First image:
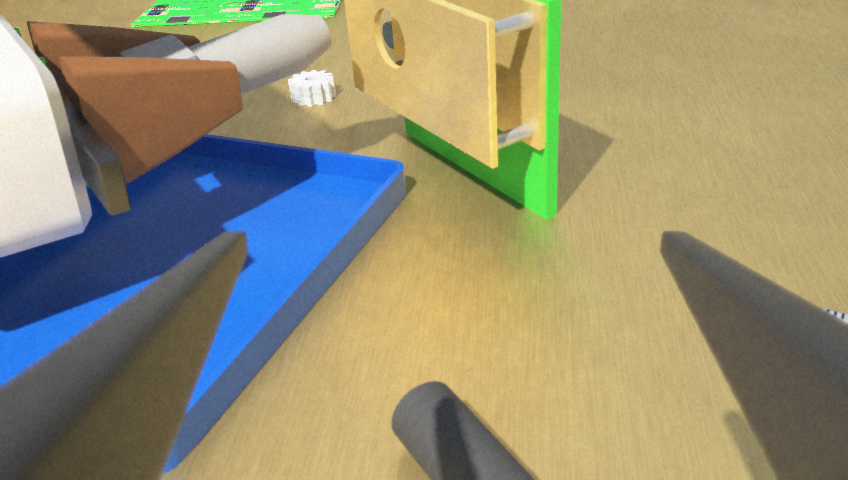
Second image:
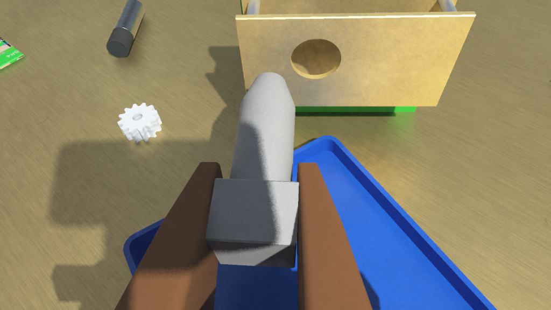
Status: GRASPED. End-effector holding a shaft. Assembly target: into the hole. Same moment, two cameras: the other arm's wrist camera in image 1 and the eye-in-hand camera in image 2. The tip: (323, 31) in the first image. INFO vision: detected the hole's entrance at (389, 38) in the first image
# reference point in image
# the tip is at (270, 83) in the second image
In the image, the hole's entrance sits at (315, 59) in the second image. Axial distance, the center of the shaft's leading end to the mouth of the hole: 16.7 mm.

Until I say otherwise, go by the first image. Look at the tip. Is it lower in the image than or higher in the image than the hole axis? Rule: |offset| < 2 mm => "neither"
Higher
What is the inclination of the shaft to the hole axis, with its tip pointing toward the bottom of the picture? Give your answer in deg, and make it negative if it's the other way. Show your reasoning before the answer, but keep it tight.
Tip at (323, 31)
30 mm back along its center line: (248, 59)
If it were straight, that would be at (247, 52)
The difference has a component of 6.7 px toward the bottom of the picture
At about 2.96 px/mm, that's 6.7 / 2.96 = 2.3 mm
Its rear end leans asin(2.3 / 30) = 4° that way, so its tip points toward the top of the picture
=> -4
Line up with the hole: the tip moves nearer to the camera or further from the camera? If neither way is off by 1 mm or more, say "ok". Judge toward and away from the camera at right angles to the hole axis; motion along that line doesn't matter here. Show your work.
The first image: tip at (323, 31), hole at (389, 38)
The second image: tip at (270, 83), hole at (315, 59)
Let g be the gap along the axis, d the offset away from the first image's camera, and s the offset downward in the first image
s ≈ -8.6 mm
In the first image it looks 22.5 mm out along the axis: 0.88 g + 0.47 d + 0.01 s = 22.5
In the second image it looks -18.4 mm across the axis (right is positive): -0.96 d + 0.28 s = -18.4
Solving: g = 16.8 mm, d = 16.7 mm
=> Nearer
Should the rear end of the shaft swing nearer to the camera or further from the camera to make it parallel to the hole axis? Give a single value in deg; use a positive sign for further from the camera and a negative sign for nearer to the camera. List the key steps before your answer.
If it were straight, the shaft would be seen about 66° from end-on
It's seen about 70° from end-on
Its rear end leans 70 - 66 = 4° further from the camera, so its tip points nearer to the camera
=> -4
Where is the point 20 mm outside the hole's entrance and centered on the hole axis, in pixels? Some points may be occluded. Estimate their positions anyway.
(340, 52)
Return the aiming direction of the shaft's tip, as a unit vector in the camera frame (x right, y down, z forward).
[0.84, -0.41, 0.36]
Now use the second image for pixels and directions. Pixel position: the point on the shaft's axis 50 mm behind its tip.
(259, 198)
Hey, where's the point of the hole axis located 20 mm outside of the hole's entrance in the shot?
(317, 92)
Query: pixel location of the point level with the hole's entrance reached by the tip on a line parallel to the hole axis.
(272, 56)
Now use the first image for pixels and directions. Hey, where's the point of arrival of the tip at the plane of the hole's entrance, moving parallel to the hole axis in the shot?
(362, 20)
